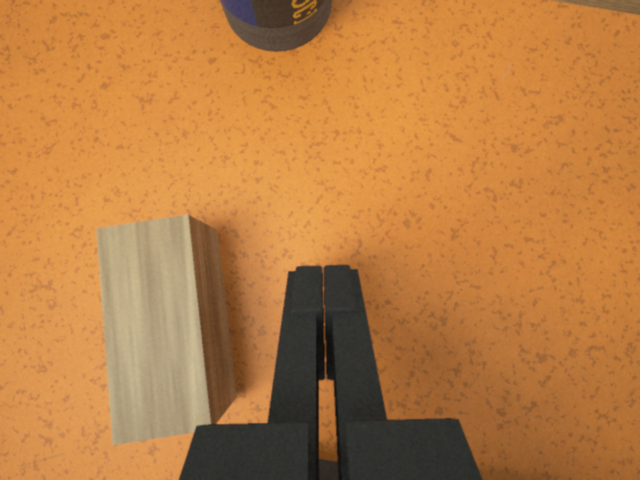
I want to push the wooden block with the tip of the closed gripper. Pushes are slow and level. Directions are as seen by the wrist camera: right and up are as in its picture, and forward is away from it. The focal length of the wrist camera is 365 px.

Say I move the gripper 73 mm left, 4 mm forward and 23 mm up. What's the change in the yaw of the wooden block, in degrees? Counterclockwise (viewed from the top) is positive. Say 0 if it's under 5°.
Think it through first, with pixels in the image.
The push goes from (323, 298) to (117, 231).
In the image, it goes mostly left.
The center of mass is at (173, 320). Projected to the push's height, it's at (165, 322).
The push's line passes above the center of mass.
Pushing left, above the center of mass, turns it counterclockwise.
Answer: 26
